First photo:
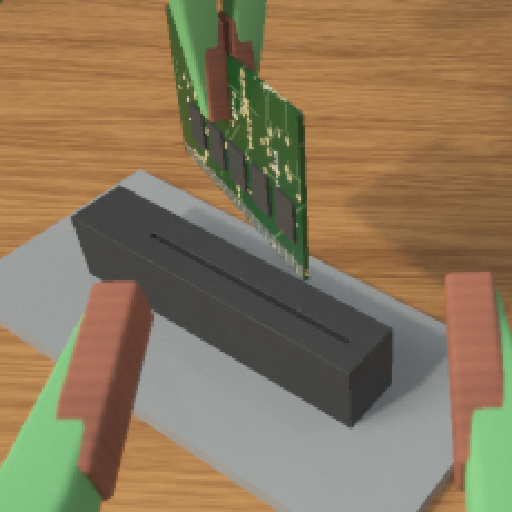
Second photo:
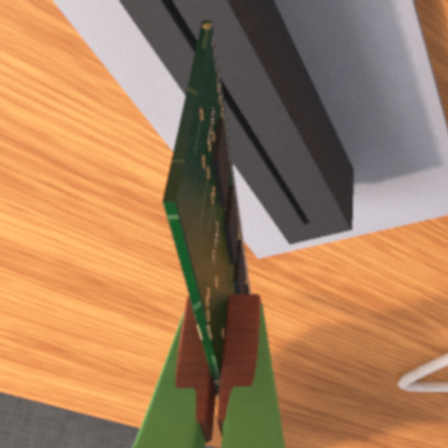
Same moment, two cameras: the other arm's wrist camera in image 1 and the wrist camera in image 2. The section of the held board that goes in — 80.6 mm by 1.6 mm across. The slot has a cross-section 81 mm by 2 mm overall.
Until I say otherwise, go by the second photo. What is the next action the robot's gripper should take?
Tilt the held board's rear end 3 deg left and 7 deg away from the camera, pivoting on its leading end. Twist it 23 deg counterclockwise, as seen from its rear end. Move the held board 2.2 mm left. Then slide it straight in.
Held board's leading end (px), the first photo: [240, 208]
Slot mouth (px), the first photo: [244, 284]
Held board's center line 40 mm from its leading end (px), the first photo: [227, 73]
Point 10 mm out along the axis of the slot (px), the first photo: [241, 261]
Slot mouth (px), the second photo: [242, 121]
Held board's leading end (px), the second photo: [235, 209]
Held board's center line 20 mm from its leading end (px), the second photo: [229, 276]
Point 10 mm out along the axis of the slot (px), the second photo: [237, 148]
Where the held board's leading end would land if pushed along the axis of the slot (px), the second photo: [251, 122]
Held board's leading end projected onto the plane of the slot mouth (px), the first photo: [251, 282]

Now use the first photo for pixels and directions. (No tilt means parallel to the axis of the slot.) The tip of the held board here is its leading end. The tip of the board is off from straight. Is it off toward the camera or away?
toward

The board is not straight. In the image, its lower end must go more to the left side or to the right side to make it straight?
right

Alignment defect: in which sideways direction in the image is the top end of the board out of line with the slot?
Right
